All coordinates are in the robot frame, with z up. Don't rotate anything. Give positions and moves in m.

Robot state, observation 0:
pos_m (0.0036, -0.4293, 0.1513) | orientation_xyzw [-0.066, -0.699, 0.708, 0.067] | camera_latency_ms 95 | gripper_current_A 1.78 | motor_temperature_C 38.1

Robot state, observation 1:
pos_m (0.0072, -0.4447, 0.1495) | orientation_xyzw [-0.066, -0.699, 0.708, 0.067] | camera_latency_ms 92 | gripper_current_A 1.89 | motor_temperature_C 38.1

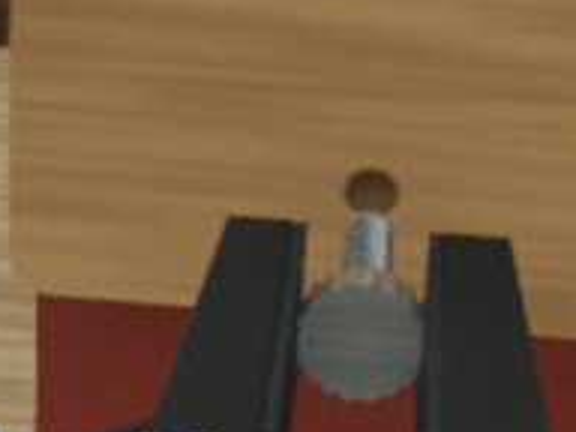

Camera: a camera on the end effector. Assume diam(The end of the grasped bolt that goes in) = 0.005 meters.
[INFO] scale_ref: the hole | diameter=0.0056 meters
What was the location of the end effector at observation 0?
(0.0036, -0.4293, 0.1513)
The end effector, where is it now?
(0.0072, -0.4447, 0.1495)
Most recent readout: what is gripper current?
1.89 A
